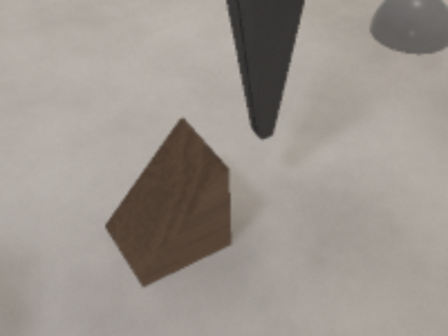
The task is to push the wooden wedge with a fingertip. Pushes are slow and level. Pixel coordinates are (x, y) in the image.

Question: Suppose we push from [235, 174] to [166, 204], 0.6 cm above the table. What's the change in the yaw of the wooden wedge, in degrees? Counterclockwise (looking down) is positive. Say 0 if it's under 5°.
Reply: 28
